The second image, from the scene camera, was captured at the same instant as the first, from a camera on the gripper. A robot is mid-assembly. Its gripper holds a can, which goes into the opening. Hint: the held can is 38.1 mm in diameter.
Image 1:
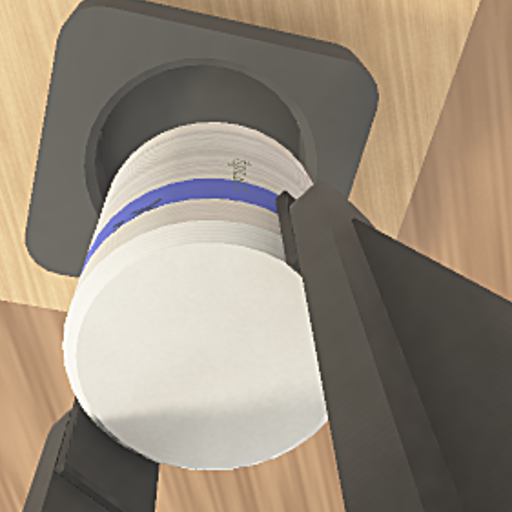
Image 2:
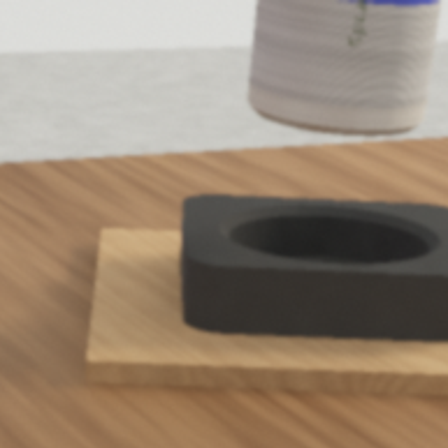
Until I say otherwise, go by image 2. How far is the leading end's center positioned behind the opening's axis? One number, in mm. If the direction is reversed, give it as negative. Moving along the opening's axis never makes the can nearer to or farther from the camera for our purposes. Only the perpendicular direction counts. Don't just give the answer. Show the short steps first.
Image 2: leading end at (334, 117), opening at (329, 232)
Image 1: leading end at (212, 219), opening at (201, 170)
Let g be the gap along the axis, d the offset away from image 2's camera, and s the offset to the right in image 2
s ≈ -1.1 mm
In image 2 it looks 24.1 mm out along the axis: 0.97 g + 0.25 d = 24.1
In image 1 it looks 8.8 mm out along the axis: 0.4 g + 0.86 d - 0.33 s = 8.8
Solving: g = 25.4 mm, d = -2.0 mm
Answer: -2.0
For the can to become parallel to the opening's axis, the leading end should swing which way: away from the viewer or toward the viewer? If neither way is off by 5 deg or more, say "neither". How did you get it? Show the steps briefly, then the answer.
If it were straight, the can would be seen about 79° from end-on
It's seen about 79° from end-on
Its tail end leans 79 - 79 = 0°
Answer: neither
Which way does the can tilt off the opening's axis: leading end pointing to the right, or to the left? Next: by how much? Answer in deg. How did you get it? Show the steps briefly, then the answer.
Leading end at (334, 117)
20 mm back along its center line: (346, 20)
If it were straight, that would be at (342, 20)
The difference has a component of 3.7 px to the right
At about 4.8 px/mm, that's 3.7 / 4.8 = 0.8 mm
Its tail end leans asin(0.8 / 20) = 2° that way, so its leading end points to the left
Answer: Left, 2 deg
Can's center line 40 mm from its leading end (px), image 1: (210, 356)
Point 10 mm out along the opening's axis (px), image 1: (201, 190)
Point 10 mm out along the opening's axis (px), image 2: (333, 188)
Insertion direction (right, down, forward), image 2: [-0.05, 0.89, 0.46]
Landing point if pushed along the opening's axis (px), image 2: (324, 234)
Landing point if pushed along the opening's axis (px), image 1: (209, 163)
